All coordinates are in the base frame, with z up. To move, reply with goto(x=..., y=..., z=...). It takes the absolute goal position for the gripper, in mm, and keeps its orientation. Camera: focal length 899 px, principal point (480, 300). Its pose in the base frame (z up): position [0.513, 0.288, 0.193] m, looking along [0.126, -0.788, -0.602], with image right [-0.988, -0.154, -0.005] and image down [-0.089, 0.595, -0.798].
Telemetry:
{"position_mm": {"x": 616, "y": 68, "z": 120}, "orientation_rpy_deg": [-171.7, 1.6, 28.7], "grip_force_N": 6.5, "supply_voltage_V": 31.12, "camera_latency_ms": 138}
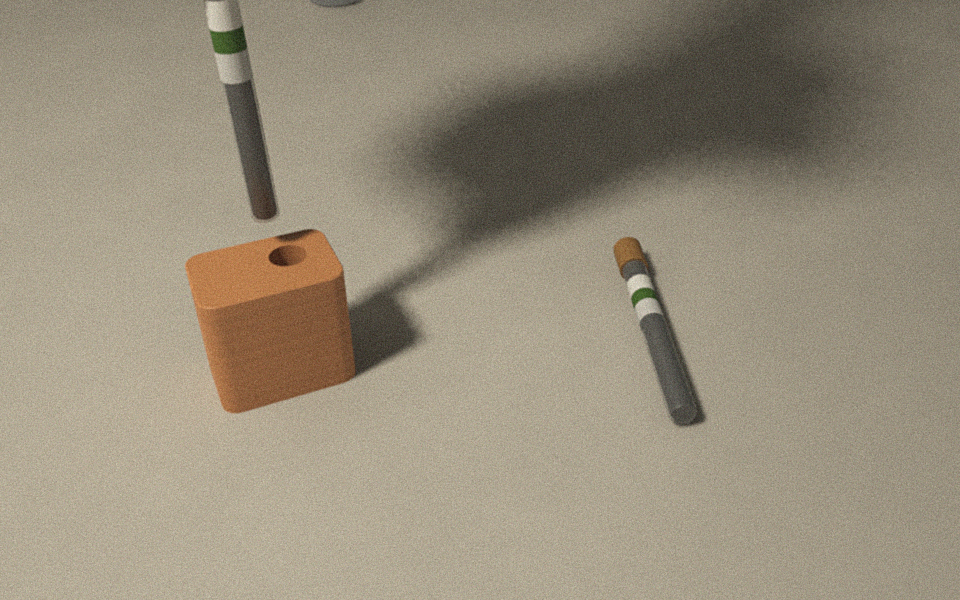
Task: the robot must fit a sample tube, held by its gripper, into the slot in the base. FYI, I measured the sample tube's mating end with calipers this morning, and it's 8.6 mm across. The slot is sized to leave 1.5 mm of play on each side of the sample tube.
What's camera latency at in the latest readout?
138 ms
